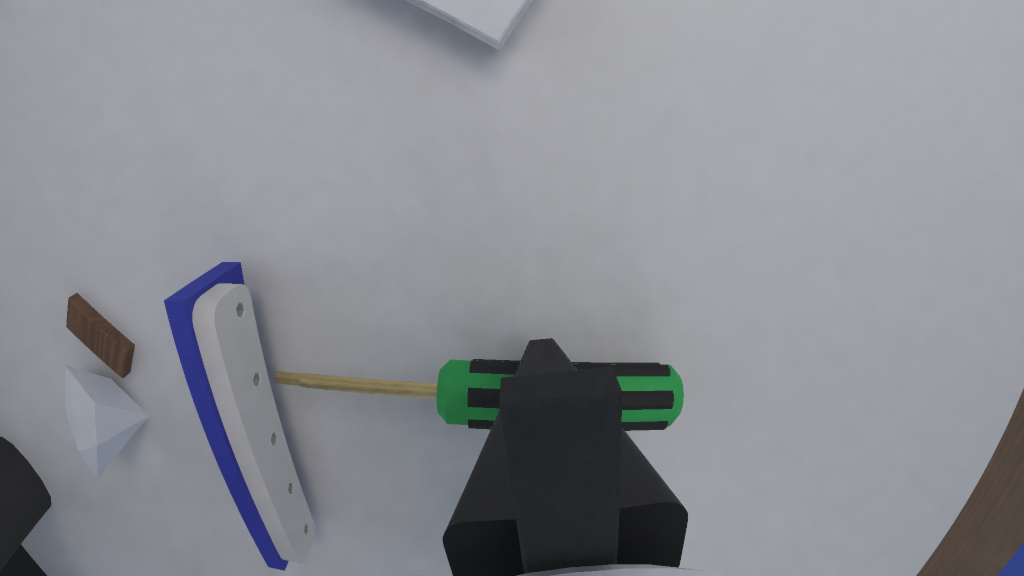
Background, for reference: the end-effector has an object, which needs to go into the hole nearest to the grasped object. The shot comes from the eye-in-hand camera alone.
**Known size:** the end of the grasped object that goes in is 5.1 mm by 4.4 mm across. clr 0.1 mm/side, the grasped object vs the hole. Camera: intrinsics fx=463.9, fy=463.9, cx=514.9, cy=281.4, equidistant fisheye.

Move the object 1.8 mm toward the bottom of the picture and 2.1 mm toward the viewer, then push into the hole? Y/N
No. That move goes the wrong way. Twist the object 5° anticlockwise, as seen from its tail end. Shift the object 1.8 mm toward the bottom of the picture and 2.1 mm away from the viewer. Then push it straight in.
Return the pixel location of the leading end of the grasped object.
(277, 377)
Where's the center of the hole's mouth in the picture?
(257, 379)
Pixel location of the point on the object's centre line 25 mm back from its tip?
(341, 383)
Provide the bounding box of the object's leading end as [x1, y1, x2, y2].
[274, 370, 281, 383]
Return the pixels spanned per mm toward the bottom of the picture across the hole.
2.7
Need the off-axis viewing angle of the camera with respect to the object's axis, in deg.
62
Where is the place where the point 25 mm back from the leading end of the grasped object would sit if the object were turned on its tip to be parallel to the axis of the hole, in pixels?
(342, 382)
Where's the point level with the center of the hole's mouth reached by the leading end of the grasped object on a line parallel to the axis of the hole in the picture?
(254, 374)
